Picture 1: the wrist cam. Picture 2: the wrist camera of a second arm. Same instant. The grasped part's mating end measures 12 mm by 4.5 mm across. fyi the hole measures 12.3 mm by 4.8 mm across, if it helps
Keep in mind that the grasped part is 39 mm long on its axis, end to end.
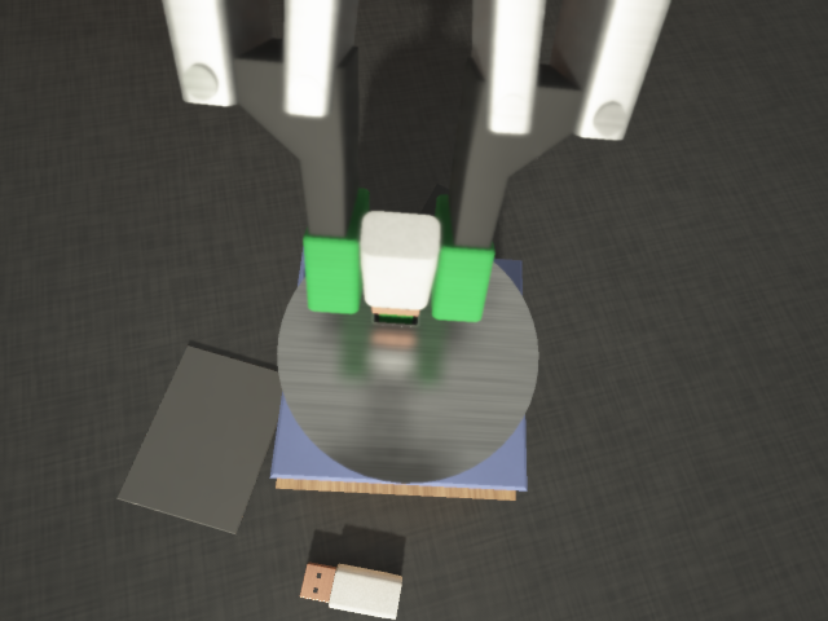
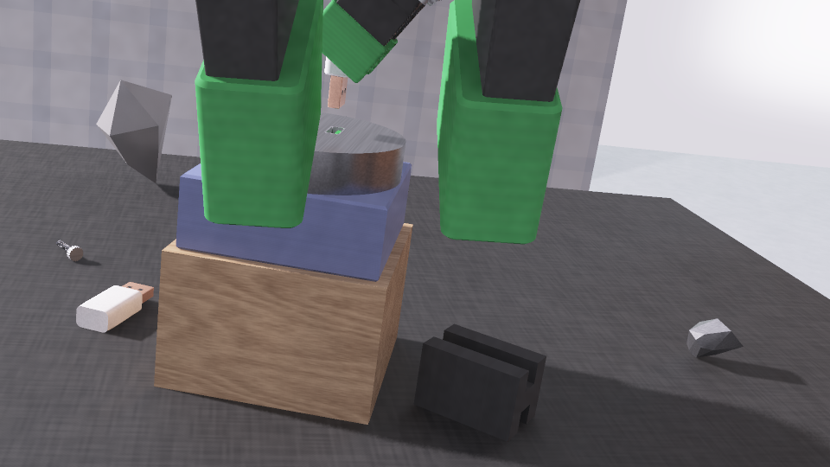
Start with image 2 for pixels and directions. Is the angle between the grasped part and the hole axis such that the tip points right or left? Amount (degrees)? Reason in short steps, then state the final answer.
Tip at [336, 105]
10 mm back along its center line: [339, 79]
If it were straight, that would be at [339, 79]
The difference has a component of 0.0 px left
At about 2.7 px/mm, that's 0.0 / 2.7 = 0.0 mm
Its tail end leans asin(0.0 / 10) = 0° that way
Answer: 0°
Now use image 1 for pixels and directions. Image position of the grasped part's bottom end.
[395, 306]
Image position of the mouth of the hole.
[396, 315]
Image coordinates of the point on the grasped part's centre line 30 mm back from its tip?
[399, 256]
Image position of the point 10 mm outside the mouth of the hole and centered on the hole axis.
[396, 303]
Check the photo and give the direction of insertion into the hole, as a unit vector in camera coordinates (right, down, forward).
[-0.07, 0.32, 0.95]
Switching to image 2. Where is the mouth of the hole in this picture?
[335, 130]
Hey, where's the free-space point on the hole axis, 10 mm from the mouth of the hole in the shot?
[338, 104]
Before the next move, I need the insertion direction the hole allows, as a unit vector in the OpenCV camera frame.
[-0.14, 0.94, 0.30]
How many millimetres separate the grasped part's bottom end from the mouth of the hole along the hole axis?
9.3 mm
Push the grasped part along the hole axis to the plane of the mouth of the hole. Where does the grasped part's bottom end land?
[333, 129]
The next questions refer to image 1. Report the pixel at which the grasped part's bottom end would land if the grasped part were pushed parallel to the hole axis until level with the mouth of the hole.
[395, 317]
